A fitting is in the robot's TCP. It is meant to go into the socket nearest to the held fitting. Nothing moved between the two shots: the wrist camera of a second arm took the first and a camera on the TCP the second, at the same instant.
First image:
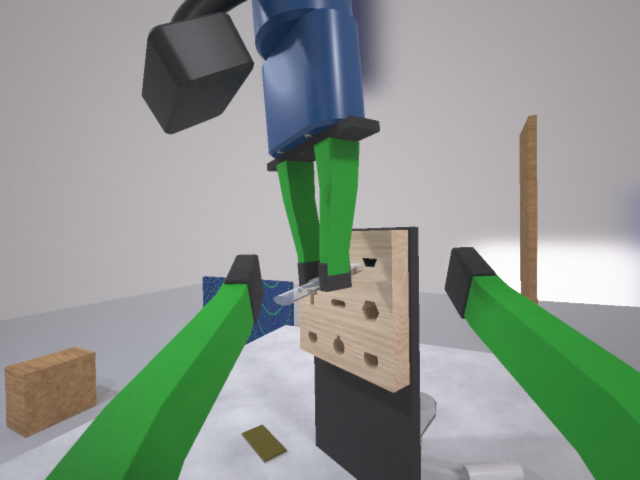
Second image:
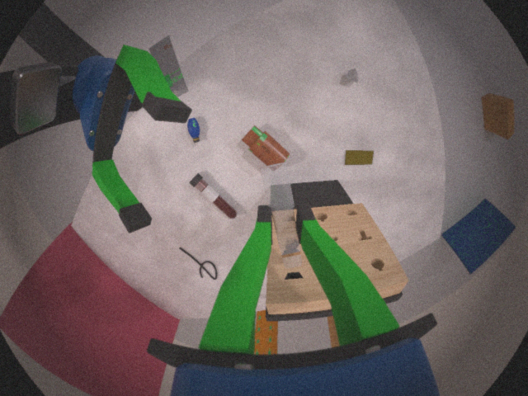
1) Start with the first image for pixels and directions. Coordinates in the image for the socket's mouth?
(369, 262)
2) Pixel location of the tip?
(359, 266)
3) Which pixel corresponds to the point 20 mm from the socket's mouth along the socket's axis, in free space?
(350, 264)
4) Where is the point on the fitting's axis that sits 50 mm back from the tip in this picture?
(311, 287)
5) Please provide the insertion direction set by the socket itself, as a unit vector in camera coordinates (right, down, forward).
[0.77, -0.02, 0.63]
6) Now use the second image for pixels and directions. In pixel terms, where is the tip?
(293, 265)
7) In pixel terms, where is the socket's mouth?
(293, 275)
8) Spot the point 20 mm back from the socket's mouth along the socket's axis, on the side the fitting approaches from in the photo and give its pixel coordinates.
(293, 259)
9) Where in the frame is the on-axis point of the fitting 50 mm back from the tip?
(280, 203)
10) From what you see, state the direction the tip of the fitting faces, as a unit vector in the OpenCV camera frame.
[0.23, 0.92, 0.32]
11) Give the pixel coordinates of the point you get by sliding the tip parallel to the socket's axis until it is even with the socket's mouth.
(293, 273)
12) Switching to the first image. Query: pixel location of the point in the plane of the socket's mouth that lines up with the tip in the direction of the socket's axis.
(369, 265)
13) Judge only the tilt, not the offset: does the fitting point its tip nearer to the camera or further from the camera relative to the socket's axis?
Further
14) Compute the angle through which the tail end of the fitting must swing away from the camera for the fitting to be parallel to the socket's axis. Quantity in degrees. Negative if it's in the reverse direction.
5
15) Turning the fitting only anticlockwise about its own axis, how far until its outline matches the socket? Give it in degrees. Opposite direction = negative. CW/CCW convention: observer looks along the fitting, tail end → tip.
-3
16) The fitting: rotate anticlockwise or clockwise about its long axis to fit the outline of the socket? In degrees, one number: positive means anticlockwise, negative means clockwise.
-3
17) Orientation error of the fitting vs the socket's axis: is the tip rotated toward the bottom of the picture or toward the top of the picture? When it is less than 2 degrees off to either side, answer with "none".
Up
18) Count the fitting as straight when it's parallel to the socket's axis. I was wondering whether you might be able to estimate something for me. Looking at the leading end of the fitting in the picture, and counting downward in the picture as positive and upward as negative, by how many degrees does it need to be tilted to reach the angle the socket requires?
+11°
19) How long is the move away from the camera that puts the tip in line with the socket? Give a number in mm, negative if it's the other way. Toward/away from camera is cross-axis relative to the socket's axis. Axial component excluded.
-0.3
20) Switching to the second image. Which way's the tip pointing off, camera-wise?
Toward the camera.
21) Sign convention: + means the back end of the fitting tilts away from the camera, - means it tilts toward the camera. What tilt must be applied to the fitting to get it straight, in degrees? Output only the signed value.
-10
